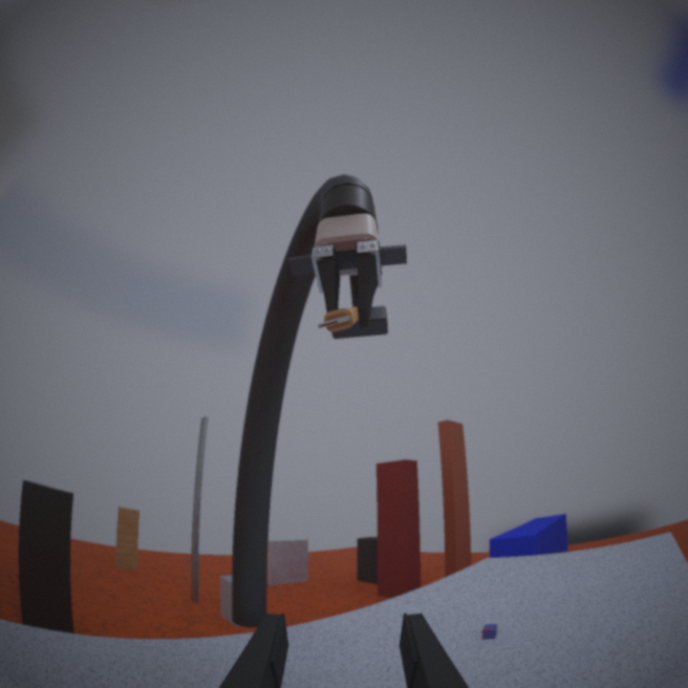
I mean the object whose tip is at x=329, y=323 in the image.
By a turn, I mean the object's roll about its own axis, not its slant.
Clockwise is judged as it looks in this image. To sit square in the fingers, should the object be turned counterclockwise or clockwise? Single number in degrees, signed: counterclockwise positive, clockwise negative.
-9.6

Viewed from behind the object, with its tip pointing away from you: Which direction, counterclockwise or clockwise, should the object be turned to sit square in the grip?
Counterclockwise
